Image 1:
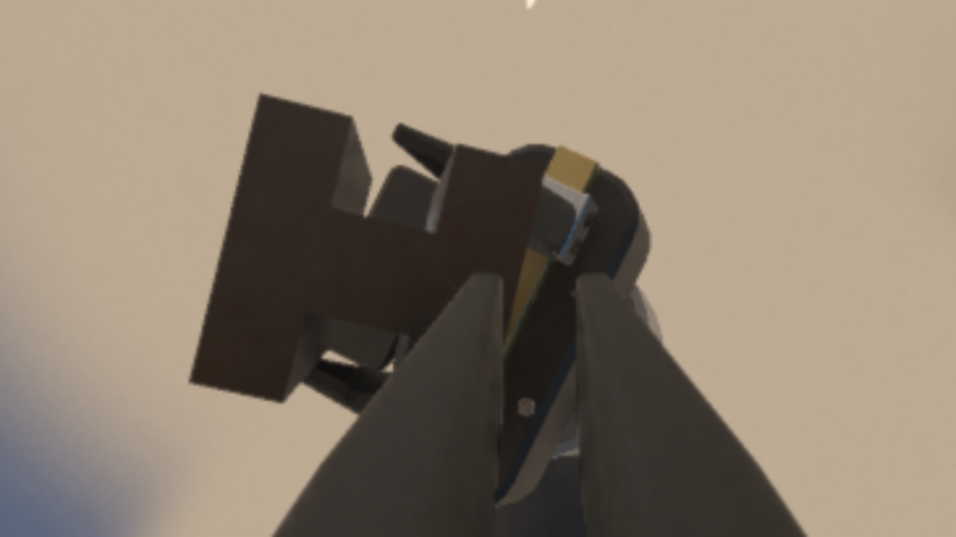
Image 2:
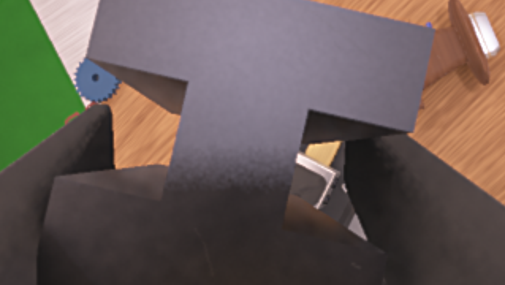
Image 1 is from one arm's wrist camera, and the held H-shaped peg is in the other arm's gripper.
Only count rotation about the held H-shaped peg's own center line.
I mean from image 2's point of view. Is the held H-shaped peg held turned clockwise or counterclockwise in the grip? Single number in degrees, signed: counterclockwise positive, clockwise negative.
-13
